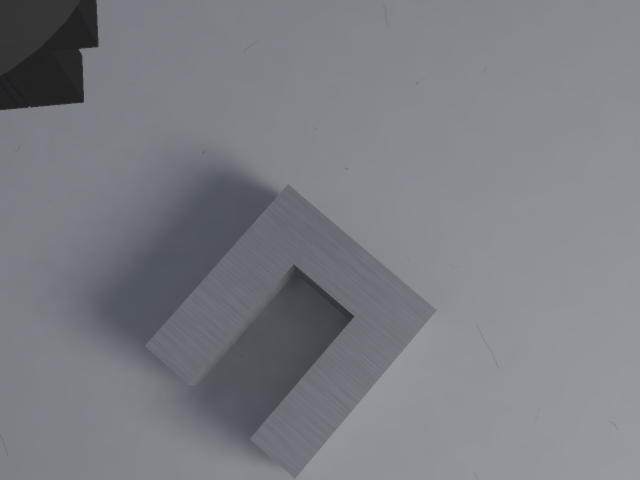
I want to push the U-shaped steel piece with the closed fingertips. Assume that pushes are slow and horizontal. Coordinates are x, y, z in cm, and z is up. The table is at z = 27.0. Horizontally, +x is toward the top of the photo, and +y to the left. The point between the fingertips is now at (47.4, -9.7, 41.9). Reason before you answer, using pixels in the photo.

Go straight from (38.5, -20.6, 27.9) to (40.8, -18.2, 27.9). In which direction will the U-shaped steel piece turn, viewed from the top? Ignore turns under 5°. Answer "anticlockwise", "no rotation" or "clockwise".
Center of mass: (300, 321)
Path: (413, 427) to (349, 365)
Looking along the push, its line passes 0.1 cm right of the center of mass.
That leaves almost no lever to turn it.
Answer: no rotation
